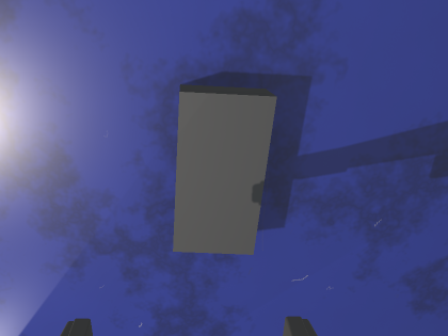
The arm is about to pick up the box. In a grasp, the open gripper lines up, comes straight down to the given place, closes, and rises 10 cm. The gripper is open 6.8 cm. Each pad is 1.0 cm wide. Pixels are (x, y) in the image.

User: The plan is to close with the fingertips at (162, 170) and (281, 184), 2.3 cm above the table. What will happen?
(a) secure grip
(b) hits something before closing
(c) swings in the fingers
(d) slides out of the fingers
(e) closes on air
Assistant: a
